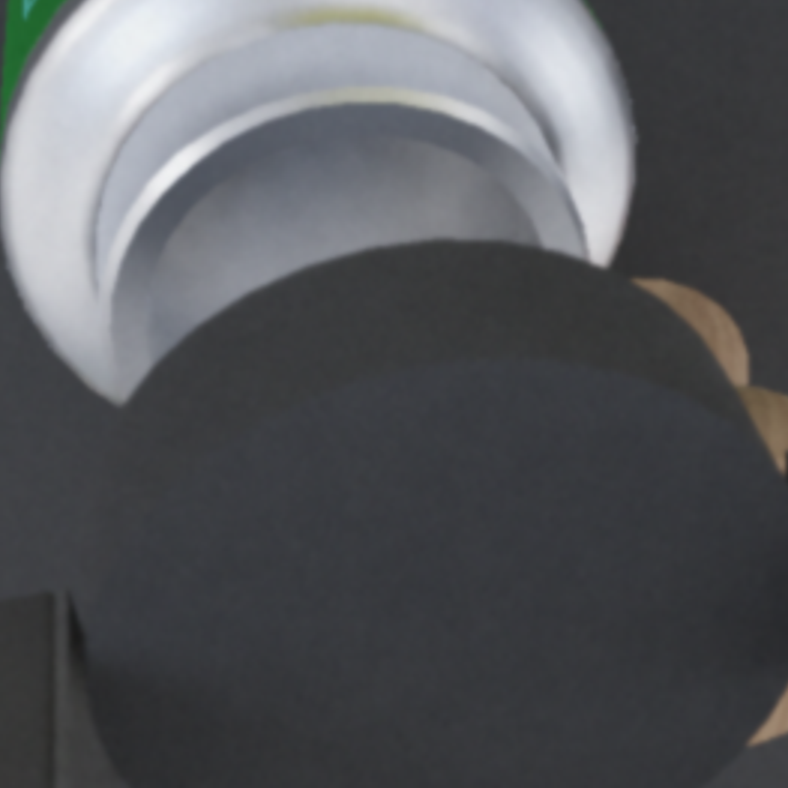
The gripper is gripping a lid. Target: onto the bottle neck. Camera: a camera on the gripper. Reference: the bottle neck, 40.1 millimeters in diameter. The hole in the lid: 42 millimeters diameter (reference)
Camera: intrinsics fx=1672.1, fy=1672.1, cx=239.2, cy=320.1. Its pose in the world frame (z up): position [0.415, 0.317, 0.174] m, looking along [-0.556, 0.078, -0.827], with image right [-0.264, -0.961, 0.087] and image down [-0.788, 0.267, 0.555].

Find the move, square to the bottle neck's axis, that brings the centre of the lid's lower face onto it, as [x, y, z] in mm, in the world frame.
[-0.4, 1.1, 0.0]
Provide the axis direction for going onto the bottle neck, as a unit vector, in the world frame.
[0.00, 0.00, -1.00]
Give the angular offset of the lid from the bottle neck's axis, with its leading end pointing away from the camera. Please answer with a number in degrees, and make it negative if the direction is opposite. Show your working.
Leading end at (417, 520)
10 mm back along its center line: (444, 626)
If it were straight, that would be at (444, 625)
The difference has a component of 0.8 px farther from the camera
At about 11.39 px/mm, that's 0.8 / 11.39 = 0.1 mm
Its rear end leans asin(0.1 / 10) = 1° that way, so its leading end points closer to the camera
Final answer: -1
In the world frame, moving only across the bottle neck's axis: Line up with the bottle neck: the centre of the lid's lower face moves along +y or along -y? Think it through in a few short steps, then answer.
Move right ≈ -1.1 mm, along [-0.02, -1.00, 0.00]
Move farther from the camera ≈ 0.4 mm, along [-1.00, 0.02, 0.00]
y: -1.1 × -1.0 + 0.4 × 0.02 = 1.1 mm
Final answer: +y
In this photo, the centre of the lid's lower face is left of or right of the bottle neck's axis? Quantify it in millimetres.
right, 1.1 mm
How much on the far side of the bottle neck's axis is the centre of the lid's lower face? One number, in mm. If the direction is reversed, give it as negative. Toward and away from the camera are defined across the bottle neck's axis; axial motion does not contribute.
-0.4
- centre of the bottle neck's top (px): (349, 316)
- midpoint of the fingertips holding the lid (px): (437, 601)
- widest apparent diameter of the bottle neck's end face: 478 px
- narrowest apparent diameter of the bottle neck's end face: 391 px
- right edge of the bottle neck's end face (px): (582, 256)
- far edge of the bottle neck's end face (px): (395, 492)
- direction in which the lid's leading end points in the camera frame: [-0.09, -0.56, 0.82]
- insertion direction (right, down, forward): [-0.09, -0.55, 0.83]
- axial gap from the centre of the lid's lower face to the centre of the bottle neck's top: 26.0 mm
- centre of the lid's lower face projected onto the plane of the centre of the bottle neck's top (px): (360, 309)
